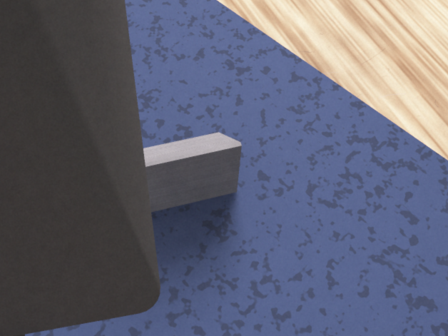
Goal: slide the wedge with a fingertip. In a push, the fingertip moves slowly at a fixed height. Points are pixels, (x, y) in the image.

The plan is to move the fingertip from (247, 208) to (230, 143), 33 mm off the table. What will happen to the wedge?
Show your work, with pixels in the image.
In the image, it goes mostly up.
The center of mass is at (179, 167). Projected to the push's height, it's at (176, 150).
The push's line passes right of the center of mass.
Pushing up, right of the center of mass, turns it counterclockwise.
Answer: It slides, and turns counterclockwise by about 30° (seen from above).
